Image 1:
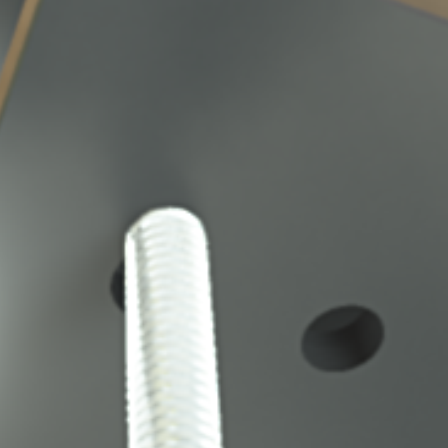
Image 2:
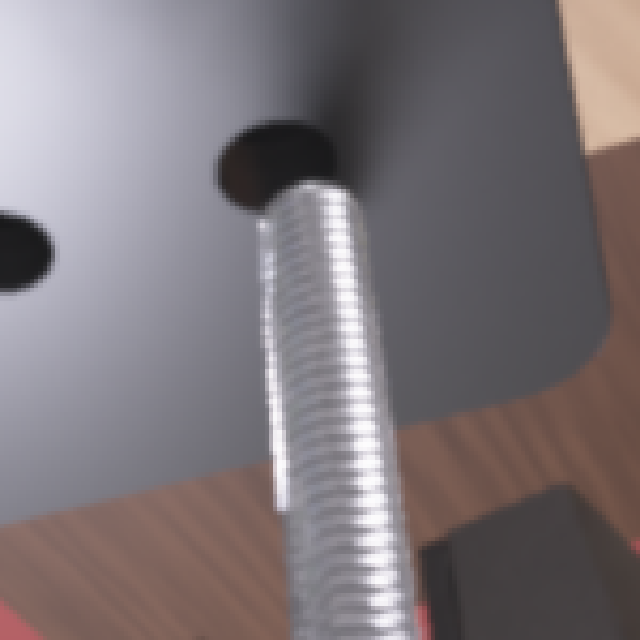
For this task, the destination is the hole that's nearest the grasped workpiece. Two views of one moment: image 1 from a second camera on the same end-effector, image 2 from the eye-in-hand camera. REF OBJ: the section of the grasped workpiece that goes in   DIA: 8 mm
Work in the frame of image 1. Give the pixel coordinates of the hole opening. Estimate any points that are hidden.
[153, 284]
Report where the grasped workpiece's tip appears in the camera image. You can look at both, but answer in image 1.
[166, 238]
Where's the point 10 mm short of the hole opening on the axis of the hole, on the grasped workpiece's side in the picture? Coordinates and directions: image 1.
[161, 341]
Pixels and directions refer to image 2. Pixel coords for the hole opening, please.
[275, 168]
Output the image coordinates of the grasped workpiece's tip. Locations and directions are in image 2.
[309, 222]
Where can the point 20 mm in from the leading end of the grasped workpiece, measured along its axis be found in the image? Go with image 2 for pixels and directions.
[329, 406]
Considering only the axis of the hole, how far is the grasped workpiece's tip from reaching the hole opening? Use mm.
0.5 mm
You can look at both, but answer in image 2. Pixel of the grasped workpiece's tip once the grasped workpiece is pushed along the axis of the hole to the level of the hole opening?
[309, 217]
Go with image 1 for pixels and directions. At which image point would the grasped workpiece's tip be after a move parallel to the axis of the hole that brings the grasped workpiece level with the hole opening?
[165, 236]
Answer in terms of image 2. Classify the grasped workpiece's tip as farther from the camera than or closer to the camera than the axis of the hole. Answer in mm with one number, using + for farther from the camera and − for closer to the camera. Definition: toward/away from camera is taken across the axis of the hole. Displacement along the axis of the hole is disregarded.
5.4
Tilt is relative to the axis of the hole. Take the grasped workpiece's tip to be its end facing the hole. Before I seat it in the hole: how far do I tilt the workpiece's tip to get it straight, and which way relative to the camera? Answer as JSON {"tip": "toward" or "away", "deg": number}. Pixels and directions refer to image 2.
{"tip": "toward", "deg": 6}
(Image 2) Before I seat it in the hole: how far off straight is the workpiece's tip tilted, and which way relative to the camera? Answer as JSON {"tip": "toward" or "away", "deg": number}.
{"tip": "away", "deg": 6}
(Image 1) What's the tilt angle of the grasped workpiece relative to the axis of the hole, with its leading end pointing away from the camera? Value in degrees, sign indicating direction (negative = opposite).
-4
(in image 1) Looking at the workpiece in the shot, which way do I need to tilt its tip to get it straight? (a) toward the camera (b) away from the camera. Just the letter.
b
